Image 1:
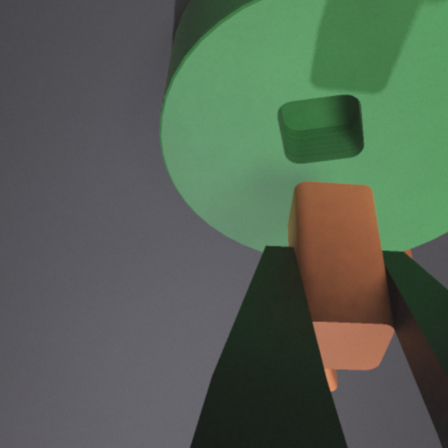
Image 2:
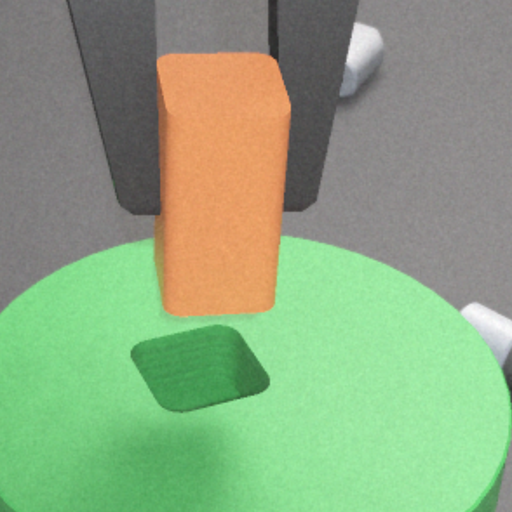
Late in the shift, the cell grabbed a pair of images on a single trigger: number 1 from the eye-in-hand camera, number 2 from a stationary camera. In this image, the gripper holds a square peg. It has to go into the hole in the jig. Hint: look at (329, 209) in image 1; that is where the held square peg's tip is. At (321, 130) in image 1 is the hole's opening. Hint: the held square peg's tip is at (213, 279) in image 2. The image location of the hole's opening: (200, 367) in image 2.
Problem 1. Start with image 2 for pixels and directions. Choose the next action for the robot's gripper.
Roll the square peg 15° counterclockwise, as seen from its tail end. Move the square peg 2 mm left and 4 mm away from the camera. Then guide it straight in.
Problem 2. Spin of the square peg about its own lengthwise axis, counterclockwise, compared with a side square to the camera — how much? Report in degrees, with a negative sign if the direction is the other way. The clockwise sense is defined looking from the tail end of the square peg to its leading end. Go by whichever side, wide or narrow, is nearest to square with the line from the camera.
+9
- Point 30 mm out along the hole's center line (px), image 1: (329, 223)
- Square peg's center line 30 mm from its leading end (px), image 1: (339, 325)
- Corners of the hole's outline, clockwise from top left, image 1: (274, 103), (360, 92), (365, 156), (287, 165)
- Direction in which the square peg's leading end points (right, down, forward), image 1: [-0.02, -0.76, 0.65]
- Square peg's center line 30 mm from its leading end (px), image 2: (221, 113)
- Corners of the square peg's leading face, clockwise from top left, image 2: (152, 248), (260, 244), (277, 311), (164, 317)
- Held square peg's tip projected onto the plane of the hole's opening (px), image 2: (210, 384)
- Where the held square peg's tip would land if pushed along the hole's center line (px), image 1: (323, 145)
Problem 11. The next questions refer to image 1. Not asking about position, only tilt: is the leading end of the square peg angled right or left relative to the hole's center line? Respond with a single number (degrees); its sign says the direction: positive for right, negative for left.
0
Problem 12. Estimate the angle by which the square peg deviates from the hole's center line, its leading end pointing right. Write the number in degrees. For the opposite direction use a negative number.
0
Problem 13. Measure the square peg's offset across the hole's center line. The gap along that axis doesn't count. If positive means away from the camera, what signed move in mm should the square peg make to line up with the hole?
-5 mm
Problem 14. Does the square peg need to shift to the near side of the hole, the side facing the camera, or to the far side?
near
